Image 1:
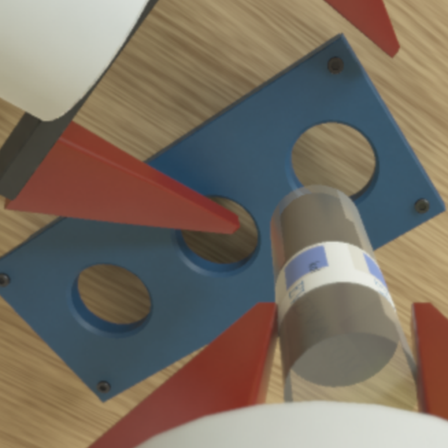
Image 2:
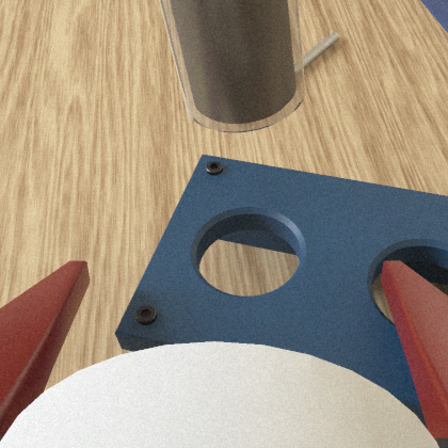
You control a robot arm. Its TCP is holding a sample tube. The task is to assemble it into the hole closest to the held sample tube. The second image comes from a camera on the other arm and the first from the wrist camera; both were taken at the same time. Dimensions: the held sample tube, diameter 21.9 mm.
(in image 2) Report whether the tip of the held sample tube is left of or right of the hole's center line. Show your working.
Tip at [246, 101], hole at [248, 249]
Gap along the axis ≈ 45.0 mm
Pushed straight in, it lands at [255, 253]
Its miss has a component of 6.7 px right
Scale that way ≈ 4.14 px/mm
Offset = 6.7 / 4.14 = 1.6 mm
=> right
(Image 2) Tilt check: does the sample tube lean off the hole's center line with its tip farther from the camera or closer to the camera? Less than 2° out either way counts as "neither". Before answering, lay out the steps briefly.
If it were straight, the sample tube would be seen about 52° from end-on
It's seen about 59° from end-on
Its rear end leans 59 - 52 = 7° farther from the camera, so its tip points closer to the camera
=> closer
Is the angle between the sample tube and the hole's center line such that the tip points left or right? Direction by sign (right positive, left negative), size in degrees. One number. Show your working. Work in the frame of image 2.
Tip at [246, 101]
10 mm back along its center line: [237, 50]
If it were straight, that would be at [243, 53]
The difference has a component of 5.6 px left
At about 5.88 px/mm, that's 5.6 / 5.88 = 1.0 mm
Its rear end leans asin(1.0 / 10) = 6° that way, so its tip points right
=> +6
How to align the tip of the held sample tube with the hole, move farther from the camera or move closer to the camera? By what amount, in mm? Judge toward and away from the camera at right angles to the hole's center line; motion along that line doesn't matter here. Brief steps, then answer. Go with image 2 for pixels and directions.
Image 2: tip at [246, 101], hole at [248, 249]
Image 1: tip at [315, 226], hole at [332, 167]
Let g be the gap along the axis, d the offset away from image 2's camera, and s the offset to the right in image 2
s ≈ 1.6 mm
In image 2 it looks 27.0 mm out along the axis: 0.62 g + 0.78 d - 0.01 s = 27.0
In image 1 it looks -2.0 mm across the axis (right is positive): 0.86 d - 0.51 s = -2.0
Solving: g = 45.3 mm, d = -1.4 mm
=> 1.4 mm farther
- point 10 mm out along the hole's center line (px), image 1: [330, 178]
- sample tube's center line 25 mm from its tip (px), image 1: [325, 271]
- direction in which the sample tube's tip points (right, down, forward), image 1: [-0.15, -0.46, 0.88]
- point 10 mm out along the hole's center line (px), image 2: [246, 222]
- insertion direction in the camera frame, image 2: [0.04, 0.62, 0.78]
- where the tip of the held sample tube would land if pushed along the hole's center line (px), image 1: [325, 168]
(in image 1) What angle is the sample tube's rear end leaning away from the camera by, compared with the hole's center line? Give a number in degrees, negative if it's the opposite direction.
-2
